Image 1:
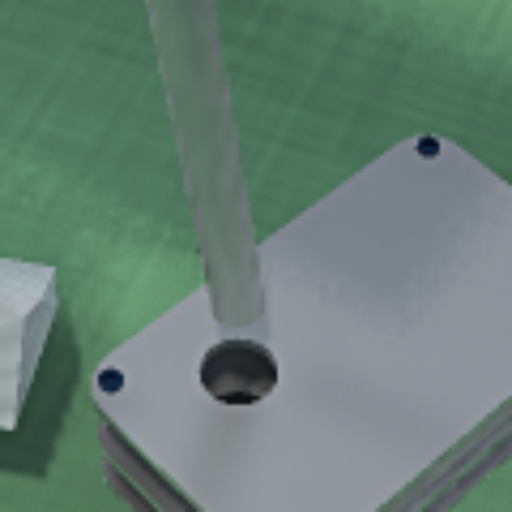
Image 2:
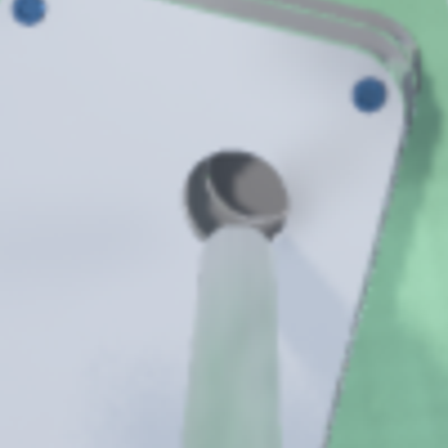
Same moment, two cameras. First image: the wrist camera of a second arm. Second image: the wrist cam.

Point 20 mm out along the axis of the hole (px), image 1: (239, 310)
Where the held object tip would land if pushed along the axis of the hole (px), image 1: (238, 349)
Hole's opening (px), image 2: (234, 202)
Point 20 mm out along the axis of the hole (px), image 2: (206, 243)
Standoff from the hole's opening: 14.1 mm
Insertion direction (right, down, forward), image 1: [-0.02, 0.51, 0.86]
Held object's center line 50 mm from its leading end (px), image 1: (199, 99)
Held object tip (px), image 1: (238, 306)
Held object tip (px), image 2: (237, 261)

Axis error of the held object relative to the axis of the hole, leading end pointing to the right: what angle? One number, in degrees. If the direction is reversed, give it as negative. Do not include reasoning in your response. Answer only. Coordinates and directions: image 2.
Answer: -10
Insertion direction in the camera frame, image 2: [0.21, -0.30, 0.93]
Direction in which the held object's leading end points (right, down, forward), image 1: [0.12, 0.59, 0.80]
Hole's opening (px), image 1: (238, 371)
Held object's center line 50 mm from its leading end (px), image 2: (232, 403)

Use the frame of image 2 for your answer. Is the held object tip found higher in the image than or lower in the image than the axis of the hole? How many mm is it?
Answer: Lower, 4.3 mm

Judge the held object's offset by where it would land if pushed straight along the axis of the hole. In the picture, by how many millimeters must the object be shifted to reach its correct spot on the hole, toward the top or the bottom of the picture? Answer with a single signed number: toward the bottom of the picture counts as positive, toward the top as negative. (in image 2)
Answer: -4.3 mm
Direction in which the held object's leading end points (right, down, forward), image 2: [0.04, -0.31, 0.95]
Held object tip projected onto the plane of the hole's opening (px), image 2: (255, 232)
